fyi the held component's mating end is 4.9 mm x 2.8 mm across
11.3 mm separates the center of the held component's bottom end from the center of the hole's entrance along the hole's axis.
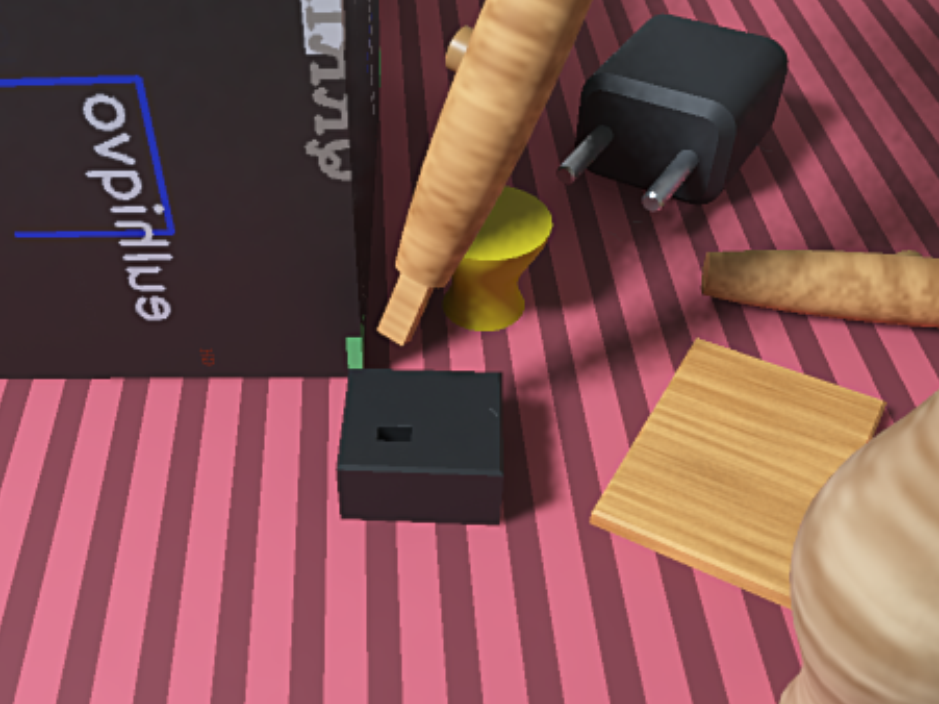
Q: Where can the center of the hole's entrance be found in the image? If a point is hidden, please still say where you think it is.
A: (394, 433)
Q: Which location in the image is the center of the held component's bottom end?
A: (393, 336)
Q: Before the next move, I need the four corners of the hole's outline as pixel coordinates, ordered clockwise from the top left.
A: (378, 425), (412, 426), (411, 441), (377, 440)
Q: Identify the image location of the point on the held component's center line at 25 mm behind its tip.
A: (454, 195)
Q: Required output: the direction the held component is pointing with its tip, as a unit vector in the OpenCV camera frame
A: [-0.33, 0.79, 0.52]
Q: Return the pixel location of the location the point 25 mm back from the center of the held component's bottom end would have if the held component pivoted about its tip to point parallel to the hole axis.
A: (389, 205)
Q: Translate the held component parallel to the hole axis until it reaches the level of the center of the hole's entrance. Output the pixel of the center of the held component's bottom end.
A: (395, 386)
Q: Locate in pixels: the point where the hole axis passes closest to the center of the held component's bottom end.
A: (393, 383)
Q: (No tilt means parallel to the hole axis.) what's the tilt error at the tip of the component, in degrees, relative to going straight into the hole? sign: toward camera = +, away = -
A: +14°
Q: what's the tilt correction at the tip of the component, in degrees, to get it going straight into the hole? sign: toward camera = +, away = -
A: -14°
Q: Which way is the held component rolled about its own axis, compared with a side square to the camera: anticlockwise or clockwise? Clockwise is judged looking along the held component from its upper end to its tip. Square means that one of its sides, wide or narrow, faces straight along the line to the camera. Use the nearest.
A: Clockwise
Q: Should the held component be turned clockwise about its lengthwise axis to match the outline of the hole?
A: No
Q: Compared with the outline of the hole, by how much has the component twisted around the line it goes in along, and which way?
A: Clockwise, 28°.
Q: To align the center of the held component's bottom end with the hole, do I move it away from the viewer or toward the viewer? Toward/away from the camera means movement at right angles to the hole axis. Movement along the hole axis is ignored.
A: Toward
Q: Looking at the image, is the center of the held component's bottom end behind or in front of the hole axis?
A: Behind
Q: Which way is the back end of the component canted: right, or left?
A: It's canted right.
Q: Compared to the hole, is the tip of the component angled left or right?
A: Left.
